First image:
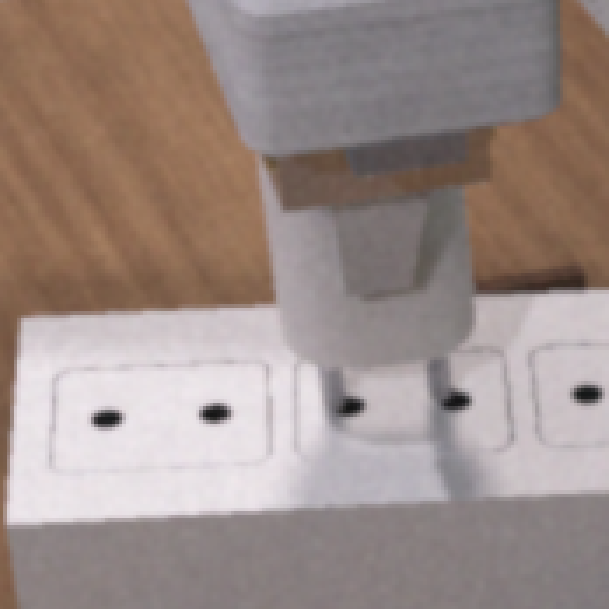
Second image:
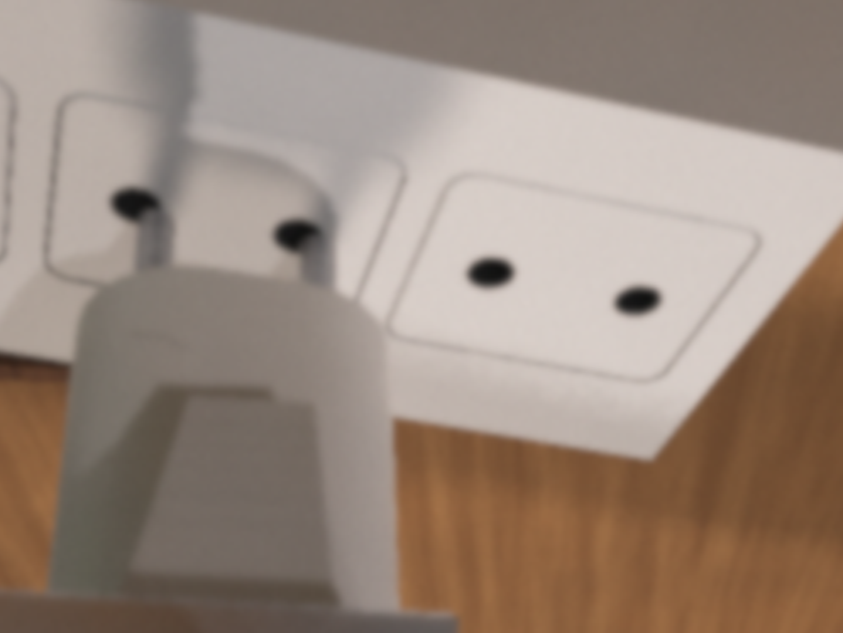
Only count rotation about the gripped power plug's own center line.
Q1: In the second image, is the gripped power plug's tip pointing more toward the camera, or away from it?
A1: away

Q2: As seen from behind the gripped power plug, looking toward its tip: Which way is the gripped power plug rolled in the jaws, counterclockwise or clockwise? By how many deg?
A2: clockwise, 11°

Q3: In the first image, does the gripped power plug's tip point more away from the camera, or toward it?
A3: away
